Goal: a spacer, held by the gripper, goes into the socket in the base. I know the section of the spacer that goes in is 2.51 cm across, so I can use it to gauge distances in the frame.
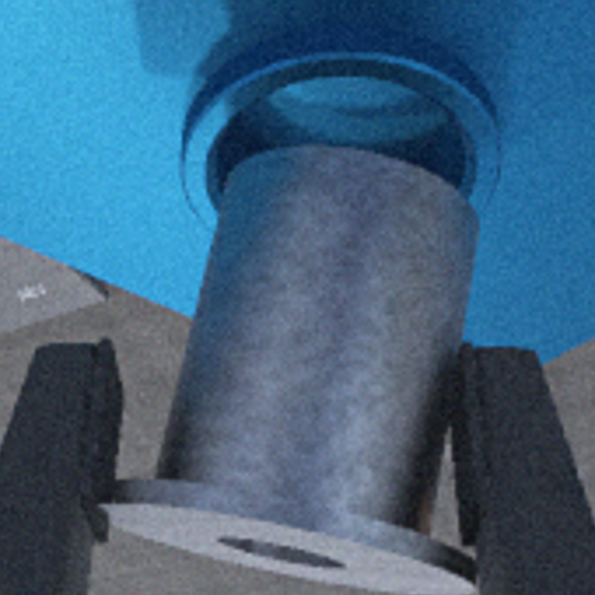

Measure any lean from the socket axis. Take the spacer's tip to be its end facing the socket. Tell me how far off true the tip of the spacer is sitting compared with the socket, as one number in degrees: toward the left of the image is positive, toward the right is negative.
-12°
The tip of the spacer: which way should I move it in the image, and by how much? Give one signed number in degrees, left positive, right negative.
12°
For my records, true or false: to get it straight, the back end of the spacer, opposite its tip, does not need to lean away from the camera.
True
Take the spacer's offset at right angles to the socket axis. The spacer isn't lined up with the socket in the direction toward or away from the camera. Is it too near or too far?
Too near
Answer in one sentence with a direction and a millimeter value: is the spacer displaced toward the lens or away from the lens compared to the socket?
It is displaced 0.9 mm toward the lens.
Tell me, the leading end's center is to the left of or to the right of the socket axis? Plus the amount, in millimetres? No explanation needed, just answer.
right, 1.0 mm
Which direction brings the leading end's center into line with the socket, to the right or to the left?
left
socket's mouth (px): (339, 180)
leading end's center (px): (350, 214)
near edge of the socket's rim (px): (335, 85)
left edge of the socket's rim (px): (215, 186)
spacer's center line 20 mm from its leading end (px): (311, 407)
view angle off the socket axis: 48°
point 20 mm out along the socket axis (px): (345, 345)
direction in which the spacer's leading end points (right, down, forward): [0.20, -0.93, 0.29]
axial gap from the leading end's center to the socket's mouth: 5.3 mm
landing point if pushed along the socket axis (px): (349, 173)
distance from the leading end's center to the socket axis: 1.3 mm
